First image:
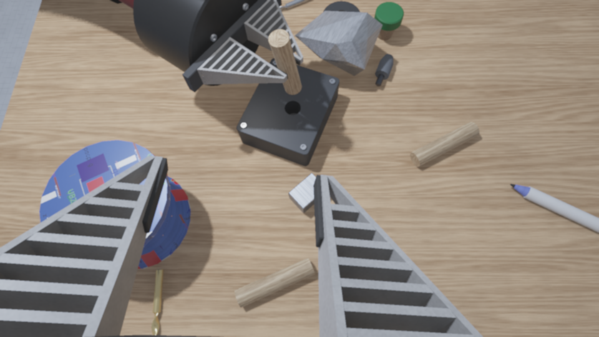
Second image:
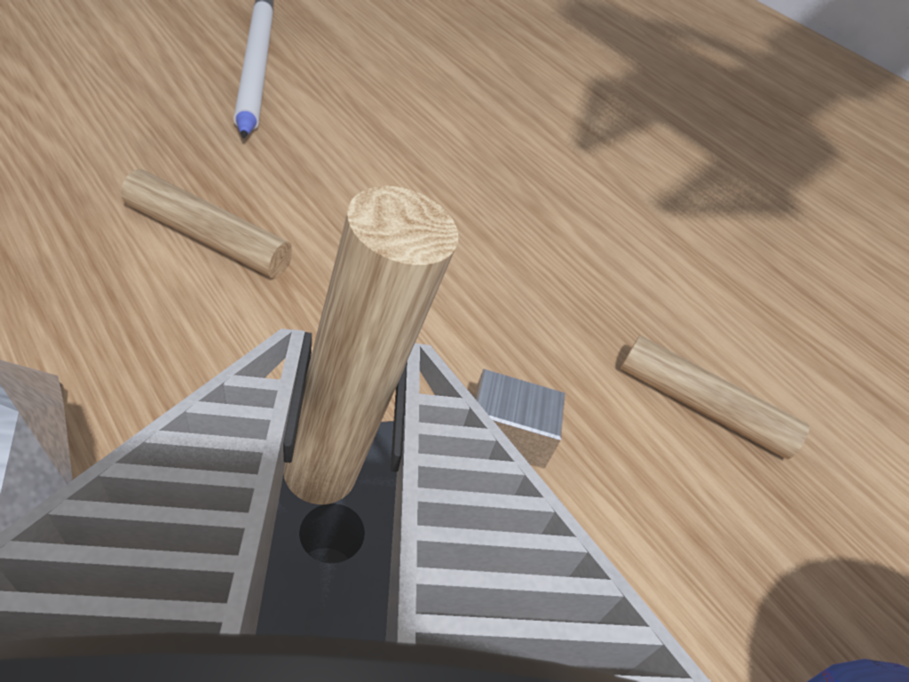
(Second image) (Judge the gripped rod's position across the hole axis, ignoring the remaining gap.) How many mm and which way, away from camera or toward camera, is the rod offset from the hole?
1 mm toward the camera.
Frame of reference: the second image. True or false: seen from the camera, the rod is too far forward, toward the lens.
True
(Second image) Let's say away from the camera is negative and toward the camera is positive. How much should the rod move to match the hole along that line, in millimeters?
-1 mm
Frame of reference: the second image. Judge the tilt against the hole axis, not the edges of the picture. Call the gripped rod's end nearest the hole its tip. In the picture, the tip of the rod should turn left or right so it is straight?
right
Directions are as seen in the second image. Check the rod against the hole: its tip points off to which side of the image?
Left
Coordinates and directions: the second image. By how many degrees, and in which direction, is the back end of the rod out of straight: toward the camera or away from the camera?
3°, toward the camera
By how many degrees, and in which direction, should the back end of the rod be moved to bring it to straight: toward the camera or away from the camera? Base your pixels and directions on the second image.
3°, away from the camera
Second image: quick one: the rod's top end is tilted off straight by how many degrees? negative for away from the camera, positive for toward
+3°
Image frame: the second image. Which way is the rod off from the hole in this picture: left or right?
left
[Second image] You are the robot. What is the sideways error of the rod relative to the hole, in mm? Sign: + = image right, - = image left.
-4 mm
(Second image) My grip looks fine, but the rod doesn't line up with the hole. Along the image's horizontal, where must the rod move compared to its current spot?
To the right of it.
